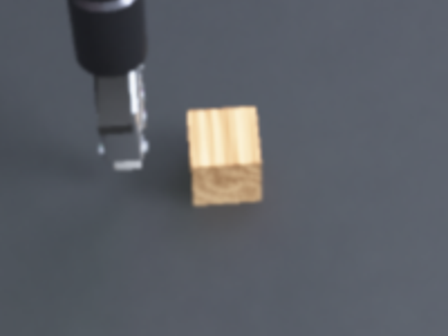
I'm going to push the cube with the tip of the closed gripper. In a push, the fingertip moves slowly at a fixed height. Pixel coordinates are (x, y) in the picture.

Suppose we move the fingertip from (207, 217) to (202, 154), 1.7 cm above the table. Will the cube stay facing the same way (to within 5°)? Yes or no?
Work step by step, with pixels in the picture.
In the picture, it goes mostly up.
The center of mass is at (224, 156).
The push's line passes left of the center of mass.
Pushing up, left of the center of mass, turns it clockwise.
Answer: No
